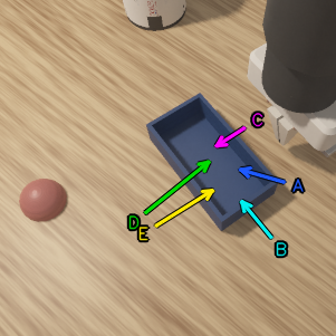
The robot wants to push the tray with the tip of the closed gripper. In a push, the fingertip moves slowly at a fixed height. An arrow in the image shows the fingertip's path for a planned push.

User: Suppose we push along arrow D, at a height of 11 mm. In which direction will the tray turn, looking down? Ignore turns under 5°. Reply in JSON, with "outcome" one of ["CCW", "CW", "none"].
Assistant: {"outcome": "none"}

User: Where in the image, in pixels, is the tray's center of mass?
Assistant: [210, 161]

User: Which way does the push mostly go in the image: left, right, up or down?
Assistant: right

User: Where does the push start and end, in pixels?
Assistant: From [145, 212] to [208, 162]
